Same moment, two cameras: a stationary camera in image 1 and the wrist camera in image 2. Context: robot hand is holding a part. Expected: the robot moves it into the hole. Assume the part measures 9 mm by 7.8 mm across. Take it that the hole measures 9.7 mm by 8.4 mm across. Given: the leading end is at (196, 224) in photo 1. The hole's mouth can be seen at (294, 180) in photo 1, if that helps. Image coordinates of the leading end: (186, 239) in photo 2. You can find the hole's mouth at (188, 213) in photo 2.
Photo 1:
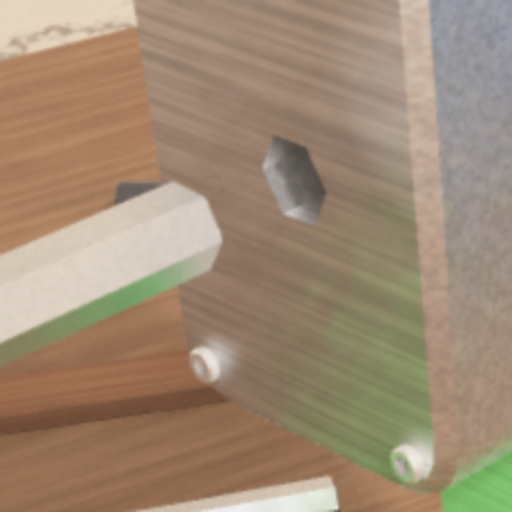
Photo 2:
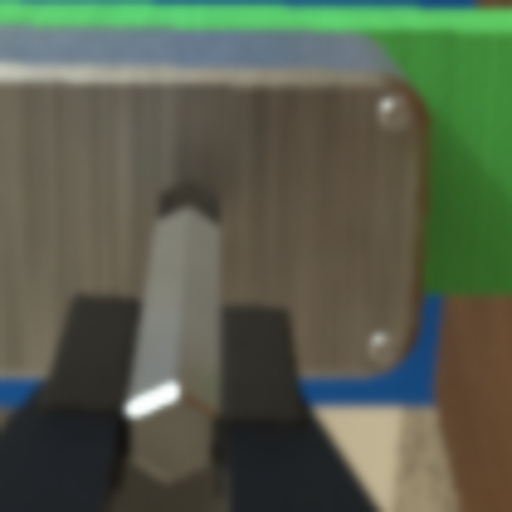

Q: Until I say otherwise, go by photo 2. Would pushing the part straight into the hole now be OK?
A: Not yet. Roll the part 4 degrees anticlockwise, as seen from its rear end. Then slide it straight in.
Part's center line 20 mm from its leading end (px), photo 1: (26, 299)
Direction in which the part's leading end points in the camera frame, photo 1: [0.70, -0.46, 0.54]
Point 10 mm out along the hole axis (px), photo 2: (187, 234)
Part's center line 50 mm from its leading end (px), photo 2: (174, 399)
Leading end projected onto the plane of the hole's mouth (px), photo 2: (188, 212)
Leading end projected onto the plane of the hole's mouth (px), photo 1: (294, 180)
